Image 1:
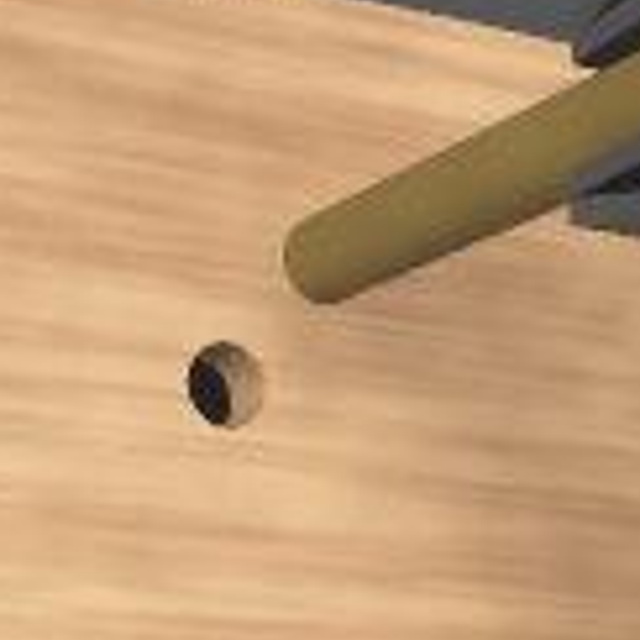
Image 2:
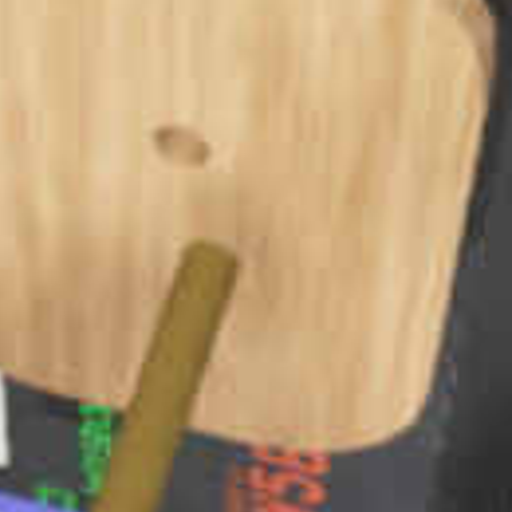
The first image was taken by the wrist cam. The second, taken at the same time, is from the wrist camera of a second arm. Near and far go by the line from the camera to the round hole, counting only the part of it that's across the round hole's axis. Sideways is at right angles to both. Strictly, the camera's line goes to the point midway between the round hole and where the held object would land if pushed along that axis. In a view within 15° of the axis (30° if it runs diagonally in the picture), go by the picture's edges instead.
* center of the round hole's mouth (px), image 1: x=226, y=385
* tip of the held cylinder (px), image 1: x=322, y=261
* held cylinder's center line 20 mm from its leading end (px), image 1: x=473, y=191
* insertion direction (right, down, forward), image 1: [-0.48, -0.02, 0.87]
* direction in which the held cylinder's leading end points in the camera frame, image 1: [-0.48, -0.02, 0.87]
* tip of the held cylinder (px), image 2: x=211, y=259
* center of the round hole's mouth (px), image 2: x=180, y=145
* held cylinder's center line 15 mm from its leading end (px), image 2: x=168, y=382
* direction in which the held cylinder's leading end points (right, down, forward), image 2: [0.26, -0.73, 0.63]
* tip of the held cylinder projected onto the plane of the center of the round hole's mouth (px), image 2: x=242, y=169
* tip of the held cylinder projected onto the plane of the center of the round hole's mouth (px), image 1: x=246, y=296
